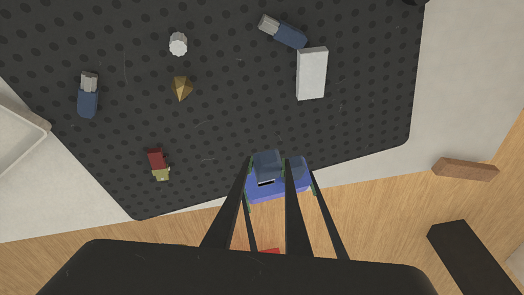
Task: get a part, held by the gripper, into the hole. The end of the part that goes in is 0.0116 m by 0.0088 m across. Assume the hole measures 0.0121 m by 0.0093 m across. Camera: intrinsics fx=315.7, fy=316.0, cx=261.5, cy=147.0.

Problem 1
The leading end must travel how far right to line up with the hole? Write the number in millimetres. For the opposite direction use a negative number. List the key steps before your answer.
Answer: Leading end at [265, 177], hole at [265, 180]
Gap along the axis ≈ 16.8 mm
Pushed straight in, it lands at [264, 182]
Its miss has a component of 0.4 px left
Scale that way ≈ 1.37 px/mm
Offset = 0.4 / 1.37 = 0.3 mm
=> 0.3

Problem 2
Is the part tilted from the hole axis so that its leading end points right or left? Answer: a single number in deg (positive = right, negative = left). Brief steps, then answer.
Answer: Leading end at [265, 177]
30 mm back along its center line: [267, 165]
If it were straight, that would be at [267, 165]
The difference has a component of 0.0 px left
At about 1.7 px/mm, that's 0.0 / 1.7 = 0.0 mm
Its back end leans asin(0.0 / 30) = 0° that way
=> 0

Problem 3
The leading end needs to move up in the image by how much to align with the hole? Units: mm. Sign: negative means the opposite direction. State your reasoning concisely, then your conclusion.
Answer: Leading end at [265, 177], hole at [265, 180]
Gap along the axis ≈ 16.8 mm
Pushed straight in, it lands at [264, 182]
Its miss has a component of 2.8 px down in the image
Scale that way ≈ 1.34 px/mm
Offset = 2.8 / 1.34 = 2.1 mm
=> 2.1

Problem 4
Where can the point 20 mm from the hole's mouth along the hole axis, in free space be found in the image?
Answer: [266, 173]

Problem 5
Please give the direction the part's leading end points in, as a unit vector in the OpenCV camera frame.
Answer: [-0.02, 0.33, 0.94]

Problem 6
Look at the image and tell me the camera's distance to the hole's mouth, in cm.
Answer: 23.2 cm

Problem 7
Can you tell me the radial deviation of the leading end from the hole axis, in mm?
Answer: 2.1 mm
